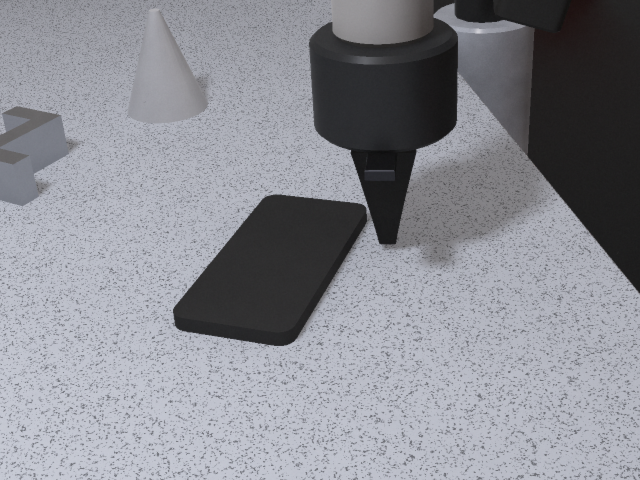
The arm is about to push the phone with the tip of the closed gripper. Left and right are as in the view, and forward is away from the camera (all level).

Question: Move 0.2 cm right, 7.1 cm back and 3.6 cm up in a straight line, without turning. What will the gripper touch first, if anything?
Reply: Nothing
